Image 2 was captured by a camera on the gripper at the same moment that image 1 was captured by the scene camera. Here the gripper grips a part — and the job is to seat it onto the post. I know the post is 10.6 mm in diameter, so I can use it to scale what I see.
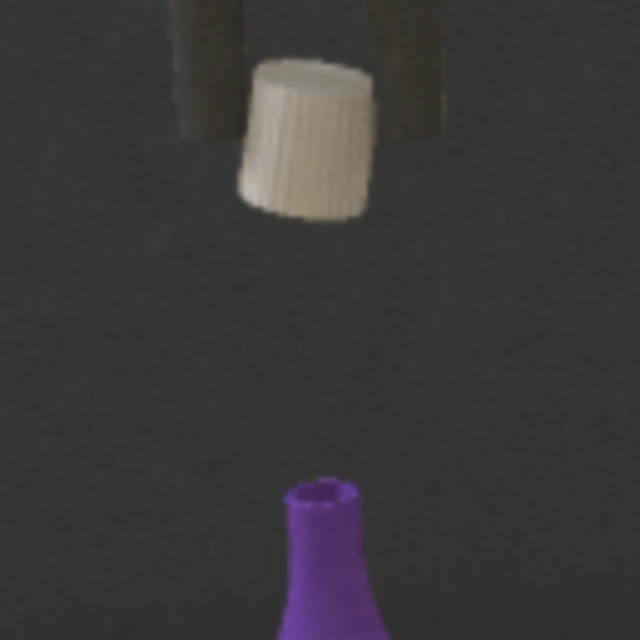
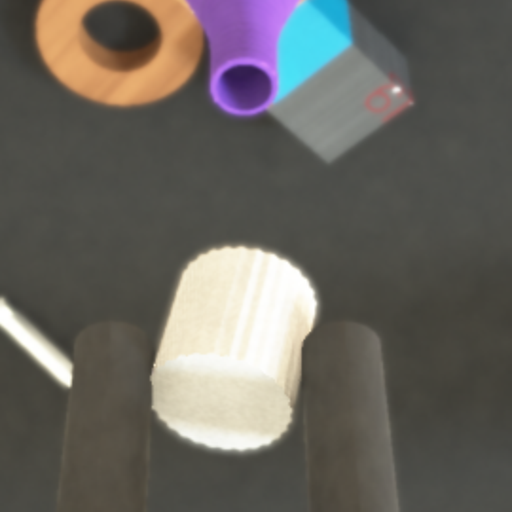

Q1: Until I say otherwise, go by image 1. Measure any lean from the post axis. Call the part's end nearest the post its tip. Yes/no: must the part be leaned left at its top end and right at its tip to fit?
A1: yes
